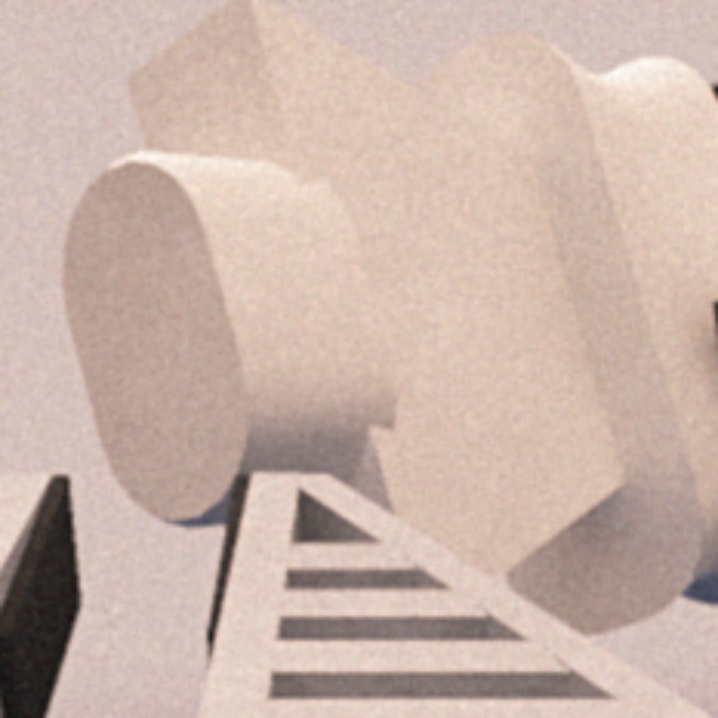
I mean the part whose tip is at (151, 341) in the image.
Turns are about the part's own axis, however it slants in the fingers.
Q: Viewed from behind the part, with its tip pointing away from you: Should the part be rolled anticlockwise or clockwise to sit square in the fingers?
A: anticlockwise
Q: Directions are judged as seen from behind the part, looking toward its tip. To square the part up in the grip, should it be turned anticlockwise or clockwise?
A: anticlockwise
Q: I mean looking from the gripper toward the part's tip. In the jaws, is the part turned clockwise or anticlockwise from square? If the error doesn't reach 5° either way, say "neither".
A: clockwise
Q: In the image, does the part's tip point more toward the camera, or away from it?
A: toward
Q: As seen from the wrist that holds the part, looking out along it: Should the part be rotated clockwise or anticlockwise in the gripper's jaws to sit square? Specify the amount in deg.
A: 14° anticlockwise
